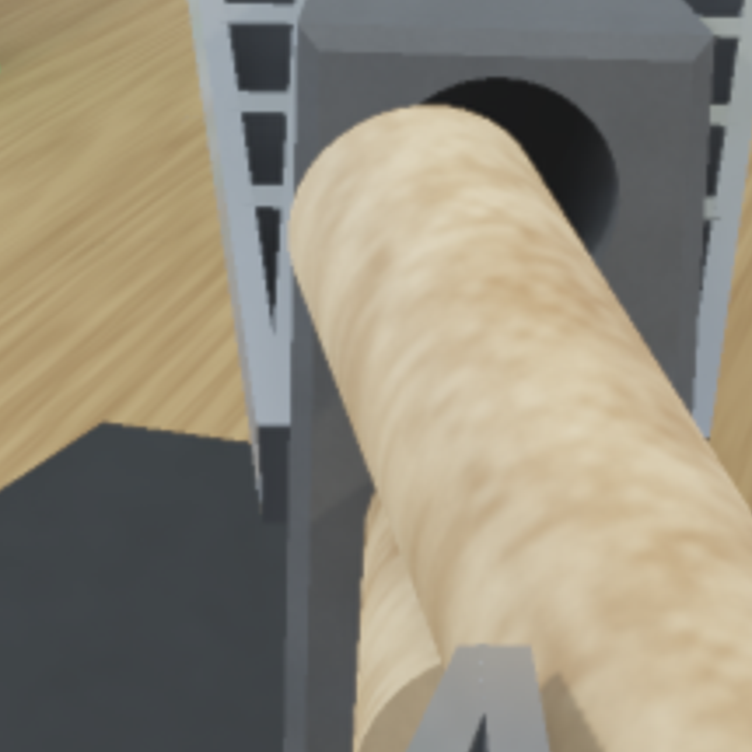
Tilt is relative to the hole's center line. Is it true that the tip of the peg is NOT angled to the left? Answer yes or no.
no
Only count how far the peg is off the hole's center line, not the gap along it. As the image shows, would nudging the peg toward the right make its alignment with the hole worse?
No
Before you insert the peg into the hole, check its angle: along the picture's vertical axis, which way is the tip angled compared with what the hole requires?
Up
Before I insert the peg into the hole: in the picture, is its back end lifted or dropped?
Dropped
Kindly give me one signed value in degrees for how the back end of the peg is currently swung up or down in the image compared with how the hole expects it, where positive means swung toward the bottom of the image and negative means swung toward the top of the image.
+14°
